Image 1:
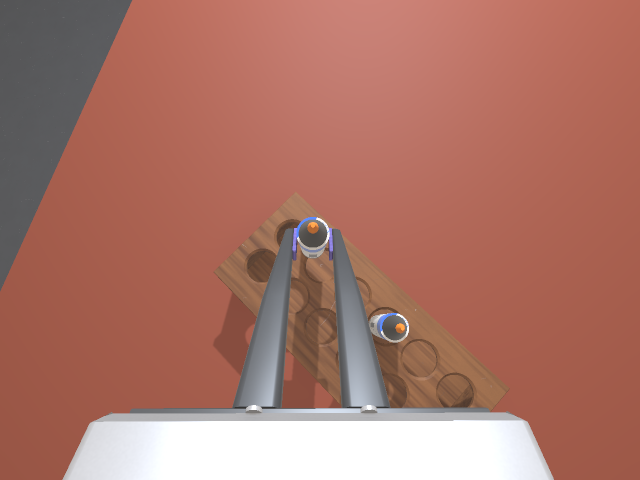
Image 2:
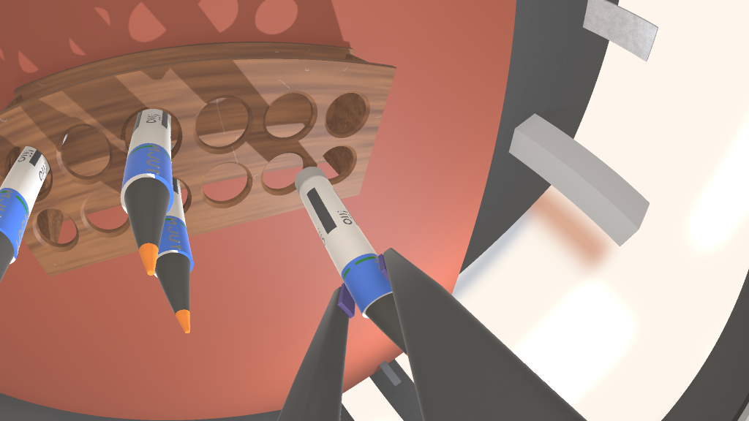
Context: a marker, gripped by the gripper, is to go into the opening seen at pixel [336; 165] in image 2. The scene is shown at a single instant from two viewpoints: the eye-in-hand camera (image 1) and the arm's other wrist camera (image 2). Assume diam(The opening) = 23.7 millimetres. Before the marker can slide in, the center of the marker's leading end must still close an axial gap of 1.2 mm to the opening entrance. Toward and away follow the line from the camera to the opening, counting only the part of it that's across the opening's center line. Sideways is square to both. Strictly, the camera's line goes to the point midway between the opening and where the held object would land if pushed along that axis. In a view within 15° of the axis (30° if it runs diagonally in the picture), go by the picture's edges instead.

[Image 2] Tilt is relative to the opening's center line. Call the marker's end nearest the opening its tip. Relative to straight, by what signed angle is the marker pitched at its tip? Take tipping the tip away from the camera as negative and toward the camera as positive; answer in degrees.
-6.4°
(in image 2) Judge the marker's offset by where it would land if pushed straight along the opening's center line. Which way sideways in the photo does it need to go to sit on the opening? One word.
right
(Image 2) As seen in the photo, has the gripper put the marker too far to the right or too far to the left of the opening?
It has put it too far to the left.
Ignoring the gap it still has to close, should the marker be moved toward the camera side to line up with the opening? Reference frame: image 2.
No
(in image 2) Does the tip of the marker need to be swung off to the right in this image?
No.
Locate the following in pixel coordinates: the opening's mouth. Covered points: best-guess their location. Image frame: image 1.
(291, 236)
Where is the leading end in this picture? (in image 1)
(312, 247)
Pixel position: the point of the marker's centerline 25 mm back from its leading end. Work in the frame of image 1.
(312, 244)
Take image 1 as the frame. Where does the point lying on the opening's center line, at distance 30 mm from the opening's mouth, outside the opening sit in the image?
(285, 225)
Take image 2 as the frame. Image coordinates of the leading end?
(309, 178)
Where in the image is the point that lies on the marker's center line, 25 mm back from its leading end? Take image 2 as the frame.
(325, 207)
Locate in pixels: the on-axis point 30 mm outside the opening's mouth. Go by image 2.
(366, 197)
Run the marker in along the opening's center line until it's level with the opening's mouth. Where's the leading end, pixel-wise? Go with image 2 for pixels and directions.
(308, 177)
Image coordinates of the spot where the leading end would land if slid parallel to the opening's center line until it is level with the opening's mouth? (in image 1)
(312, 247)
